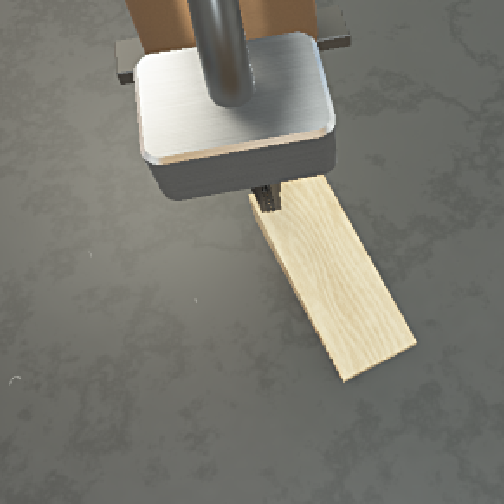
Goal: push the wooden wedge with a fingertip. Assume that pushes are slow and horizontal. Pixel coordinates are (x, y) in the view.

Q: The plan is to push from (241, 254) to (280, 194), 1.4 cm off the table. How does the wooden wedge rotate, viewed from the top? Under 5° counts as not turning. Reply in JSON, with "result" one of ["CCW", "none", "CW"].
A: {"result": "CW"}
